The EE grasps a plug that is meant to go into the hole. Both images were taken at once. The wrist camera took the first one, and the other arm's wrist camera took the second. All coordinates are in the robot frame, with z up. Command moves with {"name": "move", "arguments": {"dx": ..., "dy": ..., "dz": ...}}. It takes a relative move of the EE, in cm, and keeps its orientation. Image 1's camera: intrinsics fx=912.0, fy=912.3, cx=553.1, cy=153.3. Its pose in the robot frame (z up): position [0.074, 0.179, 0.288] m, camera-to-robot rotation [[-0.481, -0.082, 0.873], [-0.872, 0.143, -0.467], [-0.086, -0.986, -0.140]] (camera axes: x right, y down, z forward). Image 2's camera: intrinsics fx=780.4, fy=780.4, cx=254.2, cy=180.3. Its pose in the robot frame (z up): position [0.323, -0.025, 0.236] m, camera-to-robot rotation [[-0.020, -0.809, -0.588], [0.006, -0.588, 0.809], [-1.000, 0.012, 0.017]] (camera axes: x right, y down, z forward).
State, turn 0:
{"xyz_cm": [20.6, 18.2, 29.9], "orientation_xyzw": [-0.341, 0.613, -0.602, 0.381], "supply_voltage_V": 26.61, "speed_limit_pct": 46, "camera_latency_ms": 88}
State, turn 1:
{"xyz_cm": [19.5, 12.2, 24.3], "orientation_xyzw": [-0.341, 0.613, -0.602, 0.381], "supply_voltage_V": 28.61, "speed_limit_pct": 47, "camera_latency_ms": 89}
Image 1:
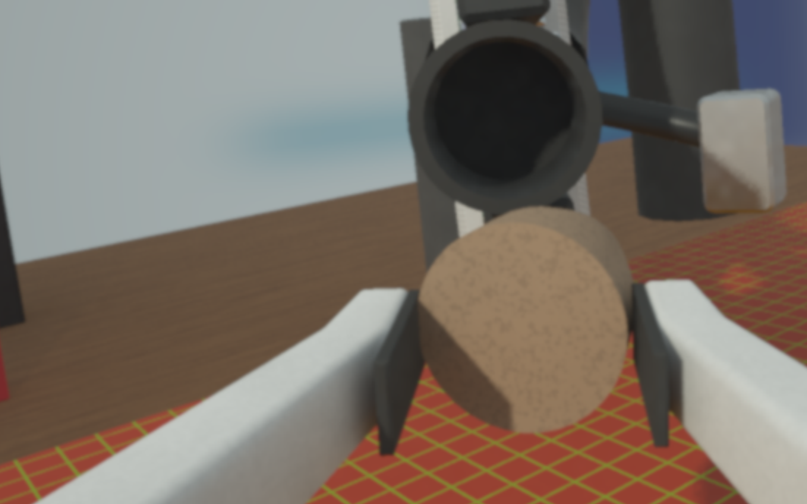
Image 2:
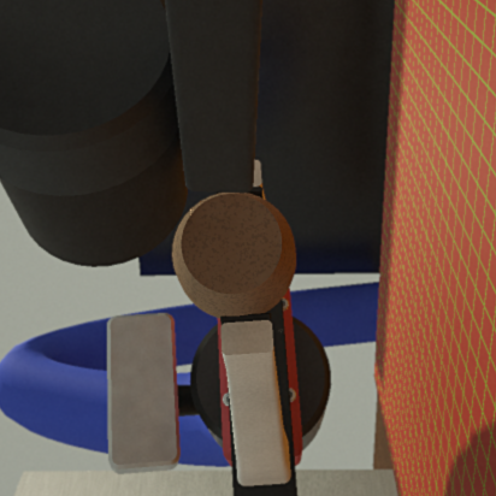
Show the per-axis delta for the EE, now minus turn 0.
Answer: [-1.1, -6.0, -5.6]
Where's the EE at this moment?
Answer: [19.5, 12.2, 24.3]
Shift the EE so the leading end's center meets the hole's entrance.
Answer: {"name": "move", "arguments": {"dx": 1.4, "dy": 0.2, "dz": 2.7}}
